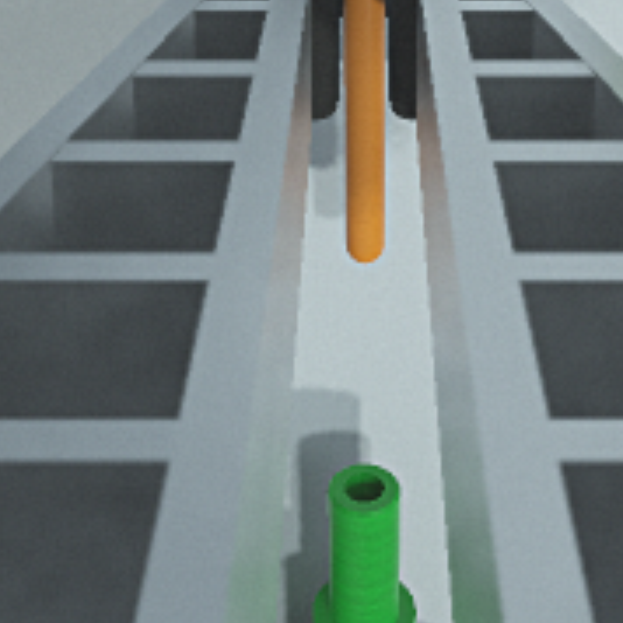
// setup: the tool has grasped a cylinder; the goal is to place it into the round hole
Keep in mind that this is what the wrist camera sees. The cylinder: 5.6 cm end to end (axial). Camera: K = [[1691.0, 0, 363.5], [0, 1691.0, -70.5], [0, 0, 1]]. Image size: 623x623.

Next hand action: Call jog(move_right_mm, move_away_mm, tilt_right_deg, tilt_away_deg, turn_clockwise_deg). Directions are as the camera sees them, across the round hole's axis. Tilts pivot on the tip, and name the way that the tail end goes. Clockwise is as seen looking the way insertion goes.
jog(-0.1, -0.1, 0, 0, 0)
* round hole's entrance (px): (364,487)
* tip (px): (365,259)
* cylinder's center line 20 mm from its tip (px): (364,98)
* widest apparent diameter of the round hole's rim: 40 px
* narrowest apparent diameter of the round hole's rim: 29 px
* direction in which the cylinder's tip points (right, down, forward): [0.00, 0.90, 0.44]
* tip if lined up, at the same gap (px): (364,259)
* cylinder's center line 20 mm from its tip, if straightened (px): (365,97)
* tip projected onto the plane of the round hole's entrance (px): (365,487)
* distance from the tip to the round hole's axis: 0.1 mm
